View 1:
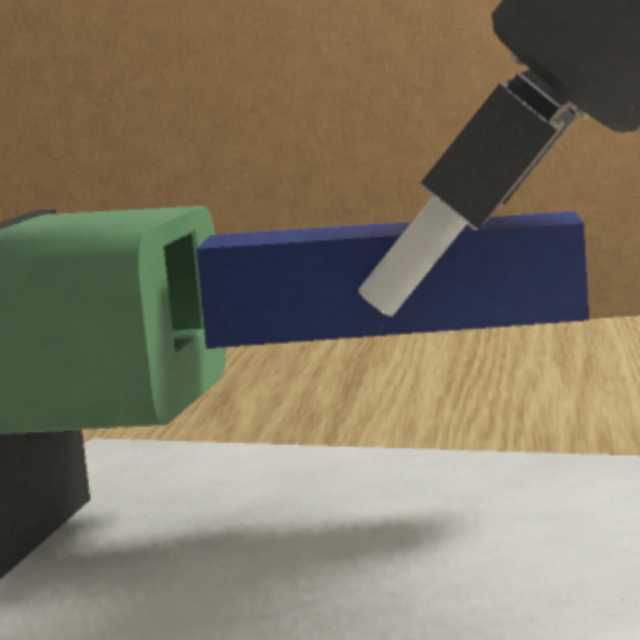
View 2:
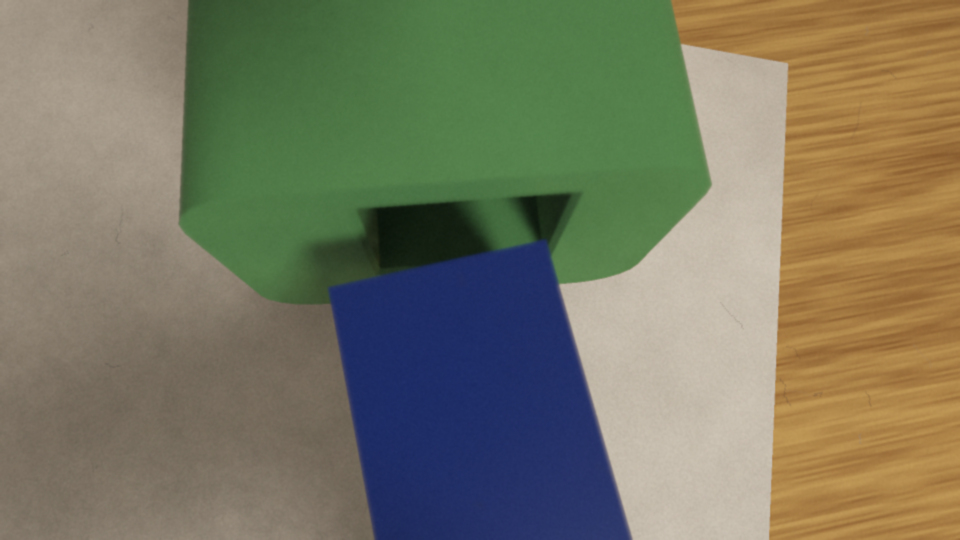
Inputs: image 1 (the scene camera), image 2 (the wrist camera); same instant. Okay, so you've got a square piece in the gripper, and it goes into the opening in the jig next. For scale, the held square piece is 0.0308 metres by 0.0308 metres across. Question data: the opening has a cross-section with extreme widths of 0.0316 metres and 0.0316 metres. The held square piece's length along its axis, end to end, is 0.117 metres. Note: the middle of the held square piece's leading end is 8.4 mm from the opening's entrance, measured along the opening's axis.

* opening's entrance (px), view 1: (185, 290)
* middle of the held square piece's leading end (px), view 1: (208, 290)
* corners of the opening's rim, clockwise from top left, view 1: (164, 248), (195, 233), (205, 328), (175, 350)
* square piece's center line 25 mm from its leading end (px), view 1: (290, 284)
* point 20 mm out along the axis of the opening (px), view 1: (249, 286)
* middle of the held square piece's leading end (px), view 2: (440, 290)
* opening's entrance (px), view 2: (464, 239)
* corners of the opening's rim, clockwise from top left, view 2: (354, 211), (575, 194), (544, 260), (380, 273)
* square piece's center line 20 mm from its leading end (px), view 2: (469, 413)
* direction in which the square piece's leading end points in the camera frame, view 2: [-0.24, -0.94, 0.26]
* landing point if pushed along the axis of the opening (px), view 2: (436, 241)
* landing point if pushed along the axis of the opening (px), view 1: (181, 291)
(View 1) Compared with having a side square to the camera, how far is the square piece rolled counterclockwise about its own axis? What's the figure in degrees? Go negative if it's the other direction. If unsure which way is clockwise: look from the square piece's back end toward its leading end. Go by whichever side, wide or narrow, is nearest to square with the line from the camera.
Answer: 9
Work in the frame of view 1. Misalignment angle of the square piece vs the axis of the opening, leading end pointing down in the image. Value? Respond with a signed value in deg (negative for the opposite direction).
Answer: 1
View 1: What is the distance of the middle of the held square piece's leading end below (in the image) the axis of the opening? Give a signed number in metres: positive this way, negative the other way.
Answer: 0.0005
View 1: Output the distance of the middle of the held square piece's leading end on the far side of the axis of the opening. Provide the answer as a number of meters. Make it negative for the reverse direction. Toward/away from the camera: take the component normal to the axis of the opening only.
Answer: -0.0046
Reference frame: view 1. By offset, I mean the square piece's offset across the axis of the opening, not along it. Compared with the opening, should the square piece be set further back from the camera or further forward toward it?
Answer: Further back
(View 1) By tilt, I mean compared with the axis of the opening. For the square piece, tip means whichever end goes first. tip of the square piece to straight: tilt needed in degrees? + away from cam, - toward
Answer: +8°
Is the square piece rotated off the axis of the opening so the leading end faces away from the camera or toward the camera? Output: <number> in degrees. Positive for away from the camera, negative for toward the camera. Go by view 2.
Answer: -1
